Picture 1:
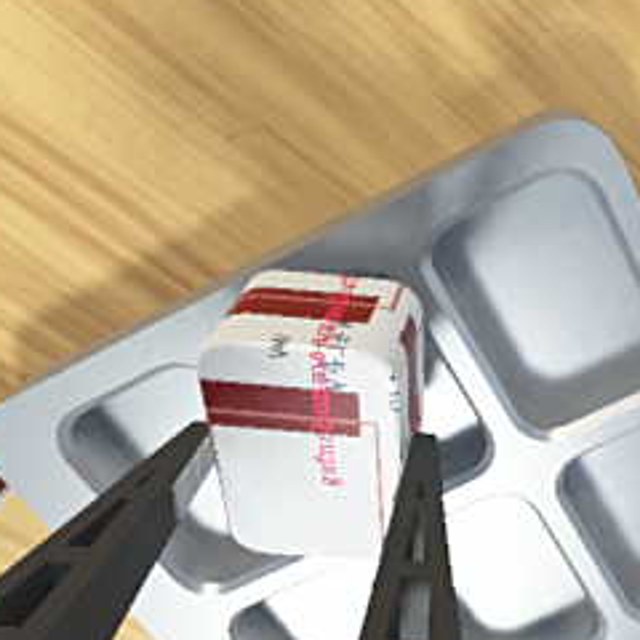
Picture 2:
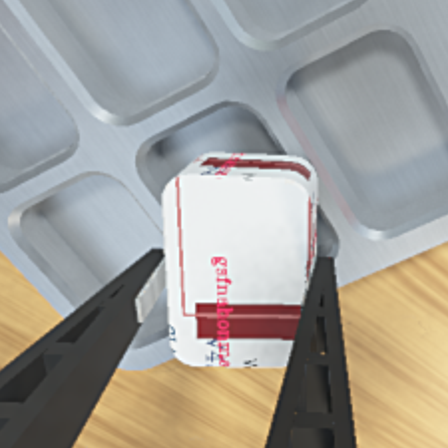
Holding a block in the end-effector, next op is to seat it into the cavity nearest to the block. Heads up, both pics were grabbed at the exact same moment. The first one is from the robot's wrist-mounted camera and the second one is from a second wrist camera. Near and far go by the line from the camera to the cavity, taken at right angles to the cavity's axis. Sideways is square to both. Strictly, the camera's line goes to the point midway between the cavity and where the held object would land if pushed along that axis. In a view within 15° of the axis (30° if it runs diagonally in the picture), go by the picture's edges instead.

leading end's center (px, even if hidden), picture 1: (341, 381)
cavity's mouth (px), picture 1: (369, 404)
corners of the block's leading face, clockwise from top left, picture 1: (246, 269), (419, 284), (422, 476), (275, 464)
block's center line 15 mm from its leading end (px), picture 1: (321, 427)
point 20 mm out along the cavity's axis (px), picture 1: (354, 452)
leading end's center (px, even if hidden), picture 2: (255, 240)
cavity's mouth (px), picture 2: (241, 206)
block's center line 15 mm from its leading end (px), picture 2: (245, 261)
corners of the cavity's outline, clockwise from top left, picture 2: (130, 156), (243, 98), (342, 253), (239, 299)
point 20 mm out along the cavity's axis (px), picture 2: (220, 242)
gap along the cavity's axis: 5.1 mm
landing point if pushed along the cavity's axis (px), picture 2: (259, 232)
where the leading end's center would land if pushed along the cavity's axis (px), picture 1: (345, 371)

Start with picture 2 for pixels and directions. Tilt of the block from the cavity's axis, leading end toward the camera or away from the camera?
away

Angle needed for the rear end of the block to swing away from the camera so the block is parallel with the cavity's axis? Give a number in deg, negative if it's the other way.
11

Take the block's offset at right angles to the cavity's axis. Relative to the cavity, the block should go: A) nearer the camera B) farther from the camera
A

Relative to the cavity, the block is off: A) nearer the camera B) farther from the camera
B

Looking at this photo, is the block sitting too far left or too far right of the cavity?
It's sitting too far right.

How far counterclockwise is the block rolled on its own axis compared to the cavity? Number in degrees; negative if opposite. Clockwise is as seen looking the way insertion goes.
-31

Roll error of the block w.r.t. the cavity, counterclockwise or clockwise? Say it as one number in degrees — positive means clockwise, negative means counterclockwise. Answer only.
31

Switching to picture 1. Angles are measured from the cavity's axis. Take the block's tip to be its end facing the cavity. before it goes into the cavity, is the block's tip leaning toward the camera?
yes

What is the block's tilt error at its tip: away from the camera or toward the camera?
The tip is off by 11° toward the camera.
